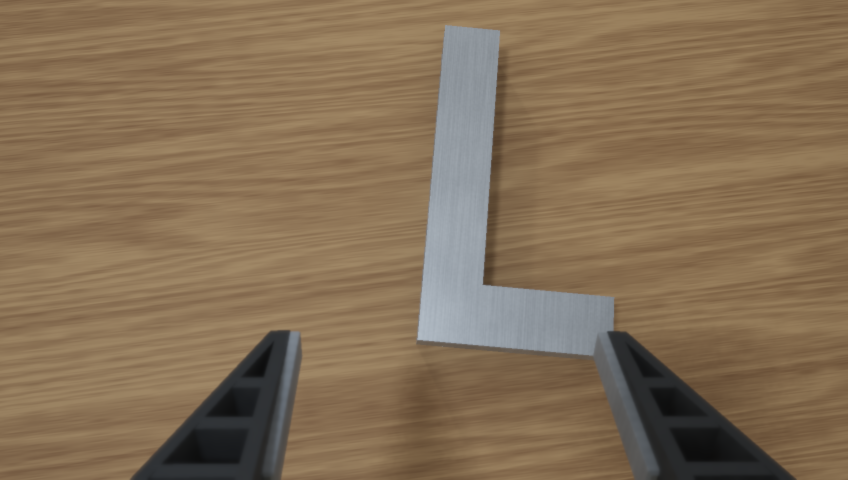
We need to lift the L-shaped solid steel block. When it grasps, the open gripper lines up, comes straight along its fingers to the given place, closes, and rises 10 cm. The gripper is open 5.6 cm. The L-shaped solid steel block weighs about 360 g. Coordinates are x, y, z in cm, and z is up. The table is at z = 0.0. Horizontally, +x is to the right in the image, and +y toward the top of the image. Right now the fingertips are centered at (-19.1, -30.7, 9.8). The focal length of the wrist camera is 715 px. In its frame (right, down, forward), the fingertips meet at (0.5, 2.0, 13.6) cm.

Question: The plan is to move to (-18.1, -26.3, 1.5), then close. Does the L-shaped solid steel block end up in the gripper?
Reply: Yes.

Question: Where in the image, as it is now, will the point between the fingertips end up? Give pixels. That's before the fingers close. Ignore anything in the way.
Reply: (459, 225)

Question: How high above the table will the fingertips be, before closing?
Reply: 1.5 cm

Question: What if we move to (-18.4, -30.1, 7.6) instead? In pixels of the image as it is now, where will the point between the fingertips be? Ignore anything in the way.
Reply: (472, 324)

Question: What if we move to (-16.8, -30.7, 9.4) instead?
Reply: (563, 345)
